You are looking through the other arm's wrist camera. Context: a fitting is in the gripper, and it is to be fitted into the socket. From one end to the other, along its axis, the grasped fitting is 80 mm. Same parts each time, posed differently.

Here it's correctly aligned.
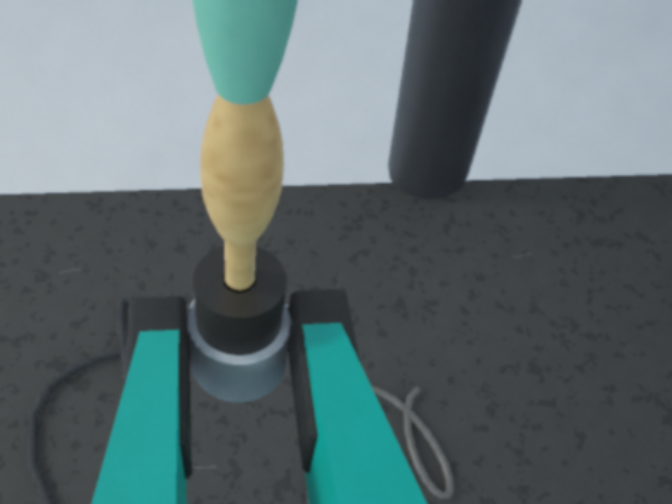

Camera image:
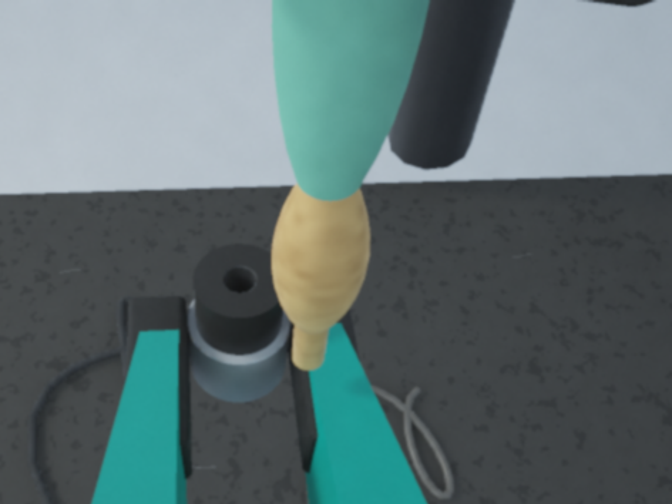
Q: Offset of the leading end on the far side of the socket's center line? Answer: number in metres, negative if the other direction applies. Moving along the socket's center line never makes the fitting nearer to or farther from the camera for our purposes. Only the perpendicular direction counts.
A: -0.0139
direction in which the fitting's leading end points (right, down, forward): [0.05, 0.53, 0.85]

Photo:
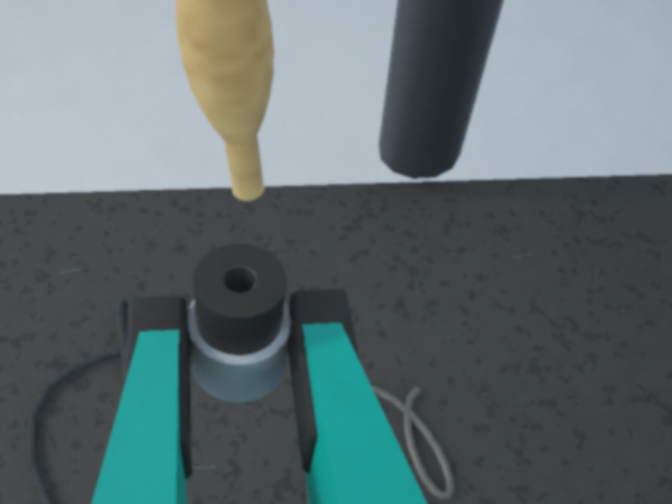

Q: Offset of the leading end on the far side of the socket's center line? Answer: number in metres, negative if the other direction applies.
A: 0.0042
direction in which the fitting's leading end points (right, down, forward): [0.15, 0.55, 0.82]

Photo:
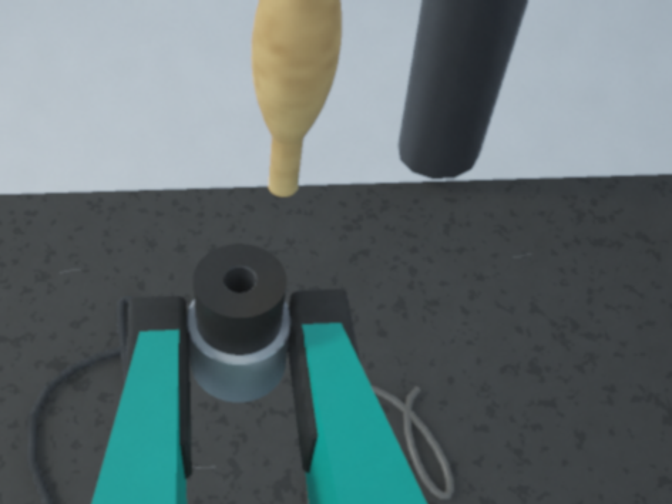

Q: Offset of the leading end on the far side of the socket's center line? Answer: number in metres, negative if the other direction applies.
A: 0.0087
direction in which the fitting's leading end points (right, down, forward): [0.01, 0.55, 0.84]

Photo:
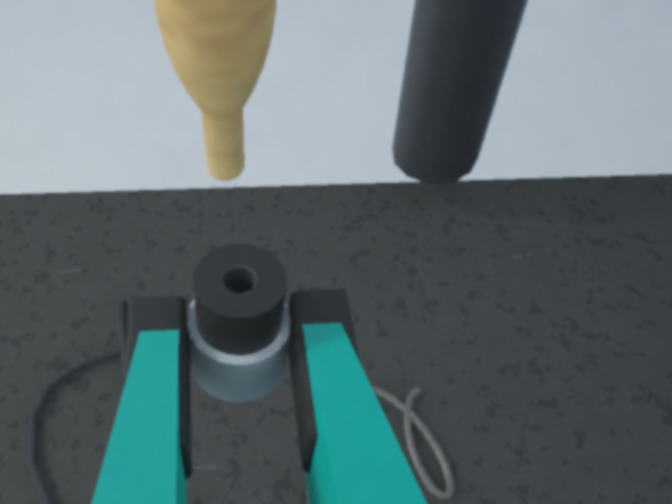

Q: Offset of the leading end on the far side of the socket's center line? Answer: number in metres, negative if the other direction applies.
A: -0.0052
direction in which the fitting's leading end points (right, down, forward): [0.04, 0.44, 0.90]
